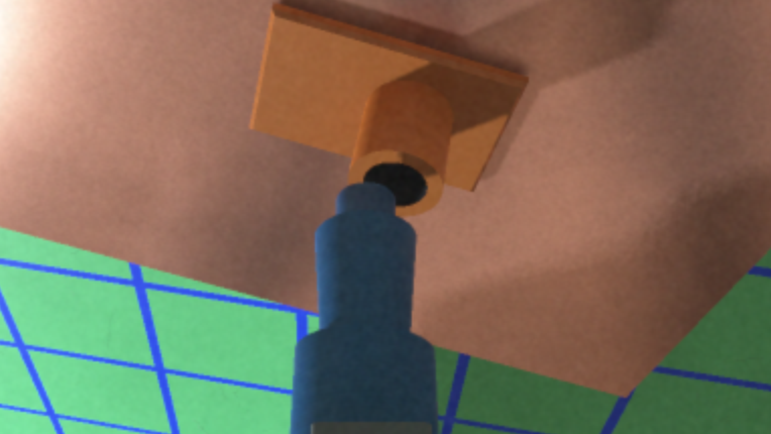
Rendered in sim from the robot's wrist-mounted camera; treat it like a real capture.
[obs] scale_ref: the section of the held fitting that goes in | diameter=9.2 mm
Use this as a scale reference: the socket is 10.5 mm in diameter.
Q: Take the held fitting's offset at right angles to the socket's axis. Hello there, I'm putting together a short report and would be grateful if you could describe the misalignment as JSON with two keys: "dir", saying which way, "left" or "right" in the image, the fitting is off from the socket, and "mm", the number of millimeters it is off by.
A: {"dir": "left", "mm": 4}

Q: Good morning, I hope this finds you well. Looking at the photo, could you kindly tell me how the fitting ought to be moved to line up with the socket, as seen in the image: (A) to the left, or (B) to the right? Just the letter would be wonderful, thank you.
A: B

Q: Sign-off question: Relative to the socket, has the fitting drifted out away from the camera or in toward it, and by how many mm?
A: In toward the camera, 1 mm

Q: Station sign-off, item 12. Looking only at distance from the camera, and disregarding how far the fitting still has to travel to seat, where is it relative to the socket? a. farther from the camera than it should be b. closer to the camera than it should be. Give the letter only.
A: b

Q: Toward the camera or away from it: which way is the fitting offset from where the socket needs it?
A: Toward

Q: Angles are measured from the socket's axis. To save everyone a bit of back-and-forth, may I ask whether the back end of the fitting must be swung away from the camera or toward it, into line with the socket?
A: Toward

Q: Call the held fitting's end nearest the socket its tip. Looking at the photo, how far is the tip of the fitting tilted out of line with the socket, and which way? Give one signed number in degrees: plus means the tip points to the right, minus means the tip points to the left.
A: -10°

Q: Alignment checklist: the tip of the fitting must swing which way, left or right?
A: right
